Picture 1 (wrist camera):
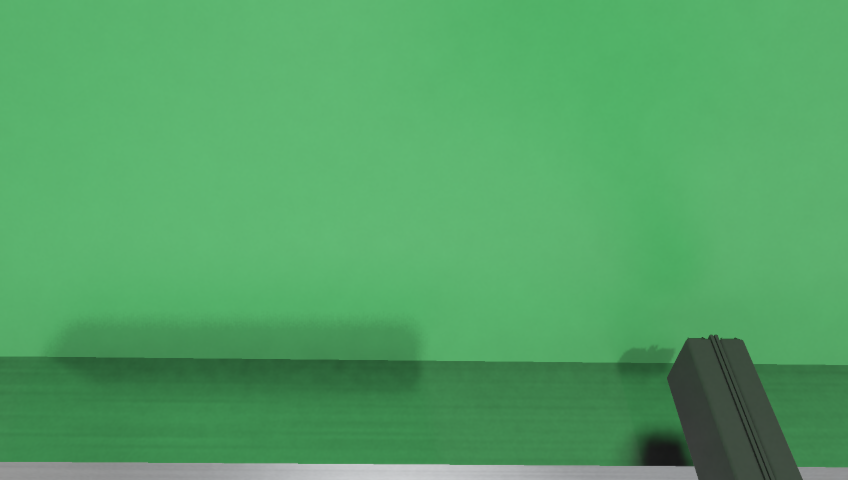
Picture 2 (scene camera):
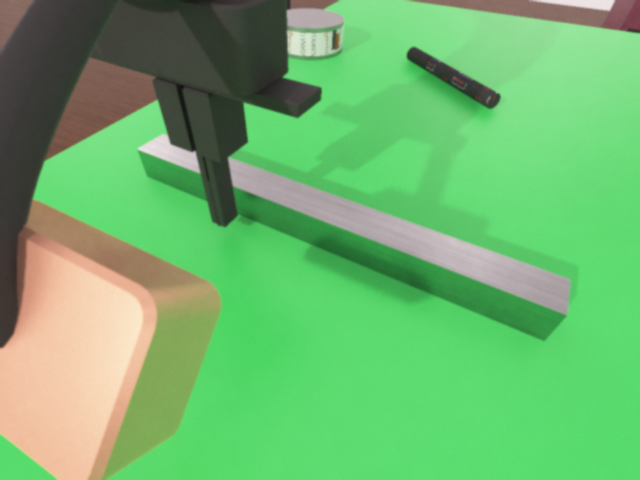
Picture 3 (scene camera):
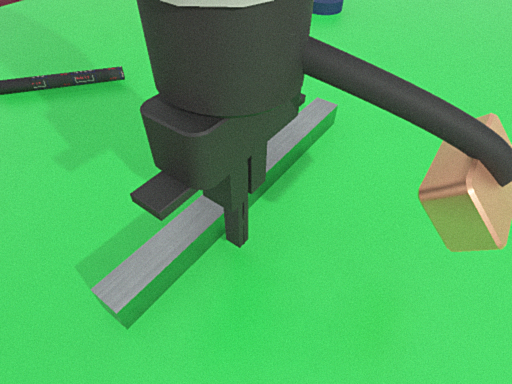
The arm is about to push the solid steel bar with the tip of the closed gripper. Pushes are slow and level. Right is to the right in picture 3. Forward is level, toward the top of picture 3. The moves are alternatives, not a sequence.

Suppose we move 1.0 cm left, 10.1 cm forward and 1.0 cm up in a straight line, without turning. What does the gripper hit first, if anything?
The solid steel bar

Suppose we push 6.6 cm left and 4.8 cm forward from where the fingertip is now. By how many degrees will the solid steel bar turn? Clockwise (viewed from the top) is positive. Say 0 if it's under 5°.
27

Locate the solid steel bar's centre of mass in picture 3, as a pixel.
[247, 182]

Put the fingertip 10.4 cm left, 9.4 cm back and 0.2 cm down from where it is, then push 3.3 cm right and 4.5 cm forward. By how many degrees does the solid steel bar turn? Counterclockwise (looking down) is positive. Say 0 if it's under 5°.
0

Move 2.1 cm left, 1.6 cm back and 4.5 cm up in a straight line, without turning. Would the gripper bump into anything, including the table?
No.
